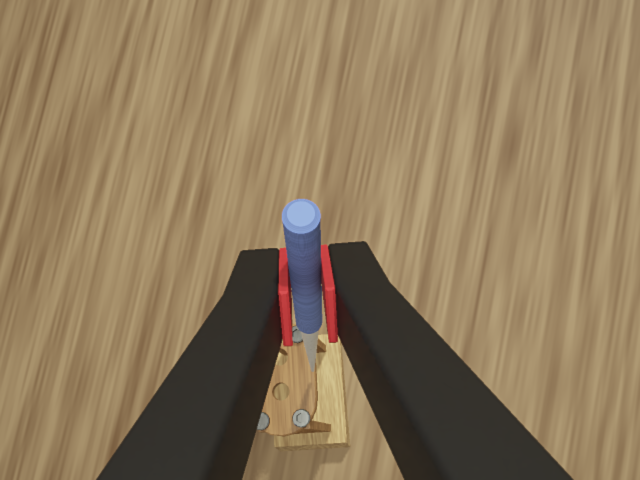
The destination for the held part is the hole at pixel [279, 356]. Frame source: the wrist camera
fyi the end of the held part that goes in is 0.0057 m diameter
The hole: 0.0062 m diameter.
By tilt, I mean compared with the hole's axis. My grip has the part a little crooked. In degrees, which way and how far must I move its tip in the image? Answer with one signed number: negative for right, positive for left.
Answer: -9°
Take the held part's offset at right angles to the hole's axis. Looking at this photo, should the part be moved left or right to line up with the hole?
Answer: It should be moved left.
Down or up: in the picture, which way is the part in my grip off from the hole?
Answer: down
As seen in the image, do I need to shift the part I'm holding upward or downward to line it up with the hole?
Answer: upward
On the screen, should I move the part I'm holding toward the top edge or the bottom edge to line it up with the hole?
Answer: top
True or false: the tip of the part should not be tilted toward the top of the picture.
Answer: False
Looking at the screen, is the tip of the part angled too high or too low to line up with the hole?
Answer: Too low
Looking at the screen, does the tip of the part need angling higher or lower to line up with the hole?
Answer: Higher
